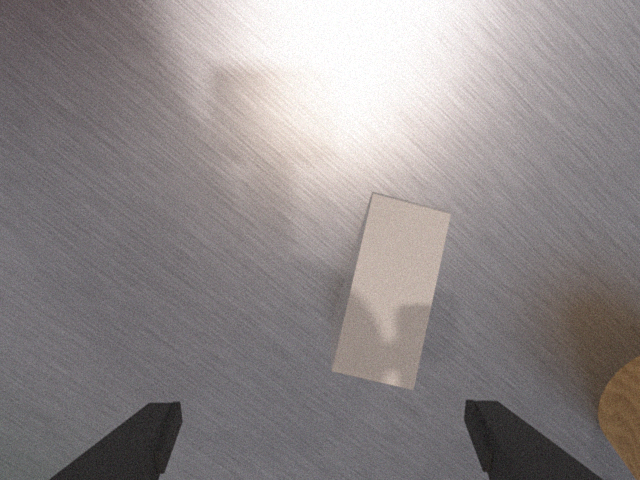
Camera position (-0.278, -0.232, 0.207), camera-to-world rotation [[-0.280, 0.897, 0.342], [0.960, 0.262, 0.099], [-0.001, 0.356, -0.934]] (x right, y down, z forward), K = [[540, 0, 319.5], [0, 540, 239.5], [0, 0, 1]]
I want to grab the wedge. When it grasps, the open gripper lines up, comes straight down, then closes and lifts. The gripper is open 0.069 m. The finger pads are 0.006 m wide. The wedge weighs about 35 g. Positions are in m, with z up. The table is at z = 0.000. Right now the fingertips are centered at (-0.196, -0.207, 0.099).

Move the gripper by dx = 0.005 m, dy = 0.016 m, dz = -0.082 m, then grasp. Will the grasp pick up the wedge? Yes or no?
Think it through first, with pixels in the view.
Open fingertips: (268, 293) and (444, 292)
Their height above the table: 0.017 m
Way in: clear.
The fingers overlap it by 0.007 m from their tips.
Width at the pads: 0.032 m
Once gripped, the pads press on it about 15° from head-on.
Weight: about 35 g
Center of mass: (383, 302), 0.006 m horizontally from the middle of where it's gripped
The pads can hold that.
Answer: Yes
